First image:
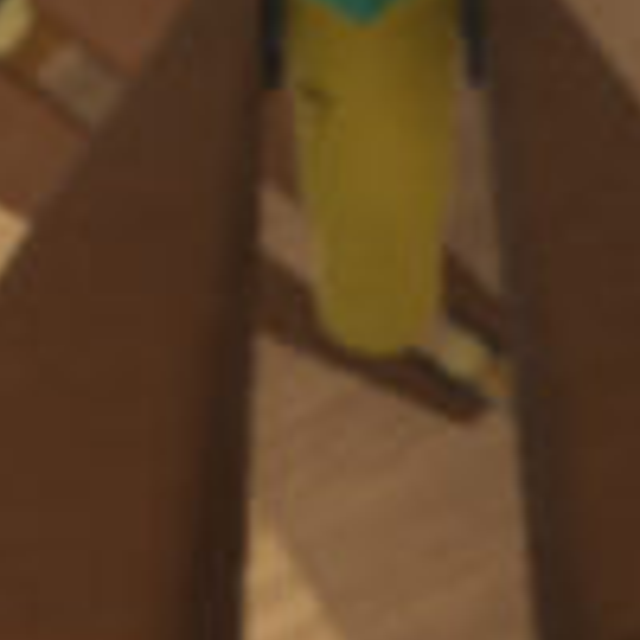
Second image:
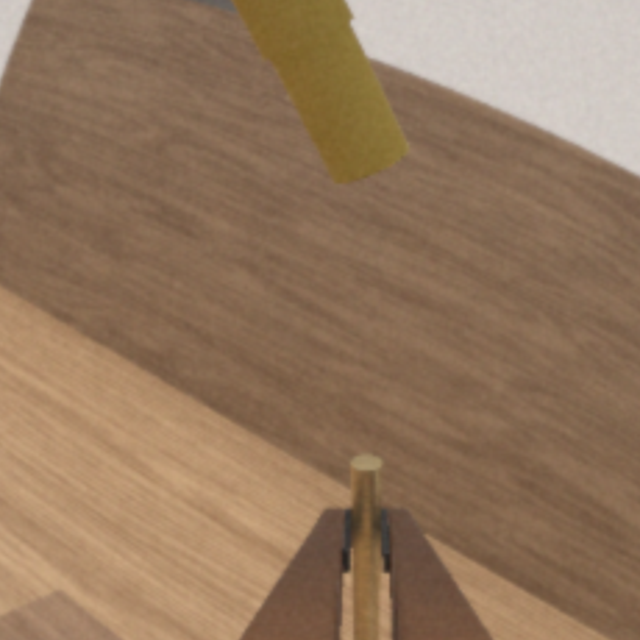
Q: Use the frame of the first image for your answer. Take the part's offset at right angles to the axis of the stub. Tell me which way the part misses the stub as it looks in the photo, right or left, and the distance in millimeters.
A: Left, 1.2 millimeters
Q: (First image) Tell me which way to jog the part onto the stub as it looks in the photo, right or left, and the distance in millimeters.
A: Right, 1.2 millimeters
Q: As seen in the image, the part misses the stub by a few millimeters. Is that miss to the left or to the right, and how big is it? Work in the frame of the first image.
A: To the left, 1.2 mm
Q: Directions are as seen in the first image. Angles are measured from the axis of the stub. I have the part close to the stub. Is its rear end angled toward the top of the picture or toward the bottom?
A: Top
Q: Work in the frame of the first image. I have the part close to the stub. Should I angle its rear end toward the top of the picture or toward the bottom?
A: Bottom
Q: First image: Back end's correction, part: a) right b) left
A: b
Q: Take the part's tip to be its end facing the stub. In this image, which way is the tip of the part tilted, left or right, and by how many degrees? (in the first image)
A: Left, 8.8 degrees
